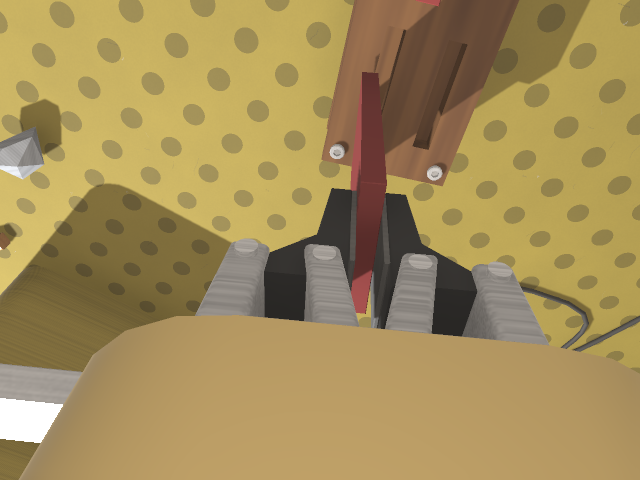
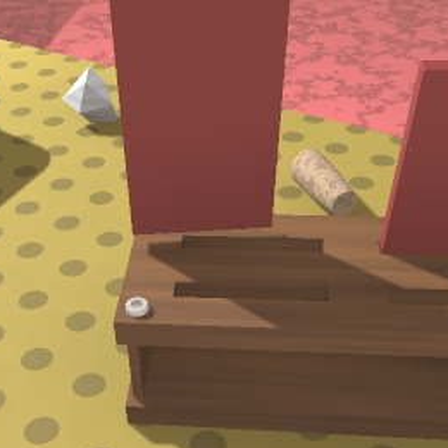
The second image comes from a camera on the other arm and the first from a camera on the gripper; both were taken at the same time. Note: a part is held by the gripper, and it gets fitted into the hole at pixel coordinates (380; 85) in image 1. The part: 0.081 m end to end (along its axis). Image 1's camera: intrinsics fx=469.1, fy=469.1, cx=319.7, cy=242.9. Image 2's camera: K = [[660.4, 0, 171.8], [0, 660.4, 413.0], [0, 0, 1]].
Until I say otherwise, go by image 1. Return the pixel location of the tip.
(363, 125)

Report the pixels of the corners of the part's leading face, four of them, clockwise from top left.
(362, 71), (378, 73), (365, 172), (351, 171)

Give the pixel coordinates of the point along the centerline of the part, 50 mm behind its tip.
(363, 191)

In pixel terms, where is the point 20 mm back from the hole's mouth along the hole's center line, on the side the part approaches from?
(382, 104)

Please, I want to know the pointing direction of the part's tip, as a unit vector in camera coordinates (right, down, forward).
[0.08, -0.59, 0.80]

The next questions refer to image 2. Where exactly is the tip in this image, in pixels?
(201, 225)

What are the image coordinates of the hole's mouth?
(252, 243)

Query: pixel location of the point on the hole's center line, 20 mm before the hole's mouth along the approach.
(255, 179)

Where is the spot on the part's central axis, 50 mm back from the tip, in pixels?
(199, 37)

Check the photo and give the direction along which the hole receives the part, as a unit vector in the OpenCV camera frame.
[0.04, 0.66, 0.75]

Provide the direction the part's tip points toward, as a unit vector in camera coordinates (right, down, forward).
[0.04, 0.66, 0.75]

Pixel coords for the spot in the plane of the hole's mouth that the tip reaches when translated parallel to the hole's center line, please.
(201, 237)

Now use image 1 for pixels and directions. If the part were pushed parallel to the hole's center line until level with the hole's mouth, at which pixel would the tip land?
(363, 121)

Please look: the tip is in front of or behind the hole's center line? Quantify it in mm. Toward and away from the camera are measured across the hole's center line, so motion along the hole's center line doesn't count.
Behind, 13 mm

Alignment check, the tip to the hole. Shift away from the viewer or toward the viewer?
Toward

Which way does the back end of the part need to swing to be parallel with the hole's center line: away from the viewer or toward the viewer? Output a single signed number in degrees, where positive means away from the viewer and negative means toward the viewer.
0

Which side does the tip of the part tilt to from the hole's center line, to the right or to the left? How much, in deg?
0°

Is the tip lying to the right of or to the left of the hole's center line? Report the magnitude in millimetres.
Left, 7 mm

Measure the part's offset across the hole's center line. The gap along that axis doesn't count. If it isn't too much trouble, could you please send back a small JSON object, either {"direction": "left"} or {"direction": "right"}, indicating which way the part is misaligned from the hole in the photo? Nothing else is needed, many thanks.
{"direction": "left"}

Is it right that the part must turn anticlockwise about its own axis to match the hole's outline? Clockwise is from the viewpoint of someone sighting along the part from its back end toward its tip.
No

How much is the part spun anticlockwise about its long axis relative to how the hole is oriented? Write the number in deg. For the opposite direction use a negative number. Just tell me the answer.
8

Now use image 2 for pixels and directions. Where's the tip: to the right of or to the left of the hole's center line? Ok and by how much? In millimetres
Left, 15 mm
